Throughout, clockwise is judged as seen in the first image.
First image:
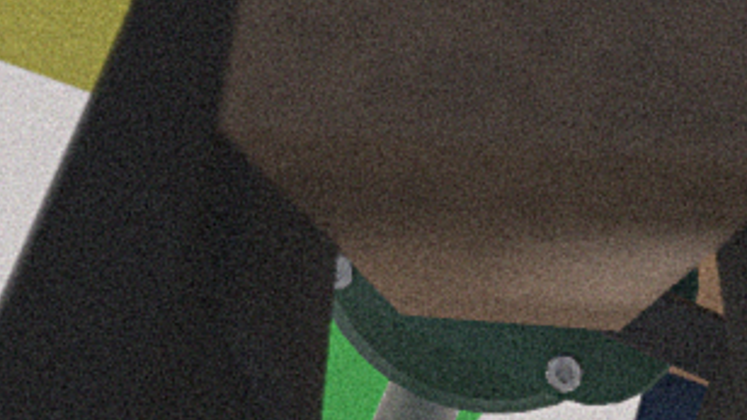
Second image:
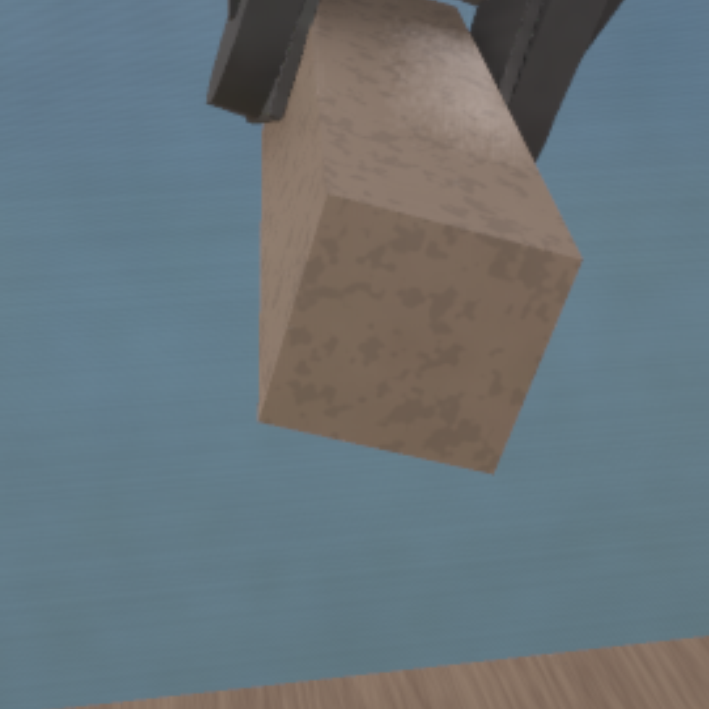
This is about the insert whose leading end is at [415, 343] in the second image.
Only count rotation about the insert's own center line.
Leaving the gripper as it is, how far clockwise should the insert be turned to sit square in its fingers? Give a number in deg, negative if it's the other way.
-5

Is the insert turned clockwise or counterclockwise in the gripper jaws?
clockwise
